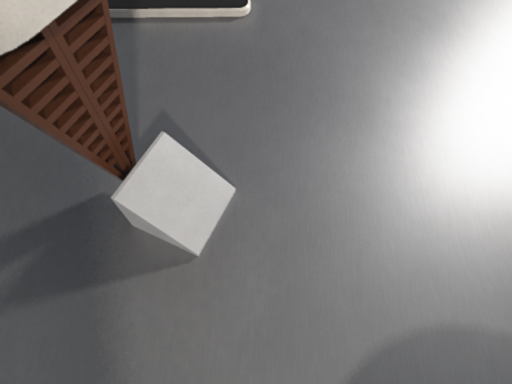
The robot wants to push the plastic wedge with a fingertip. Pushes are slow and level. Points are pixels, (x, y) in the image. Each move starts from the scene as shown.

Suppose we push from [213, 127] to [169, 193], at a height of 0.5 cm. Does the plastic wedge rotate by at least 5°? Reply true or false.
true

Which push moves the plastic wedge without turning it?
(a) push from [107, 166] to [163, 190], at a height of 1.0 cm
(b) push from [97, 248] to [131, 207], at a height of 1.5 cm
(a)

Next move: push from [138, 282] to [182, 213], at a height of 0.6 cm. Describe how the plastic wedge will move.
It slides, and turns counterclockwise by about 15° (seen from above).

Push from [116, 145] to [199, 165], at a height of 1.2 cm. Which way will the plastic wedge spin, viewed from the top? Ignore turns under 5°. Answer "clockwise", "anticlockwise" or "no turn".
clockwise

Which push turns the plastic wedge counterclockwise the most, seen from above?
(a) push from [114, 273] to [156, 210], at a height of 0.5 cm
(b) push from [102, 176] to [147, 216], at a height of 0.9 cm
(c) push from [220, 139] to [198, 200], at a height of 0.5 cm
(b)

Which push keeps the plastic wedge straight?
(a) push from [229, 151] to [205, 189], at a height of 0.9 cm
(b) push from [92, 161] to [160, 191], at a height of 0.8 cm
(b)
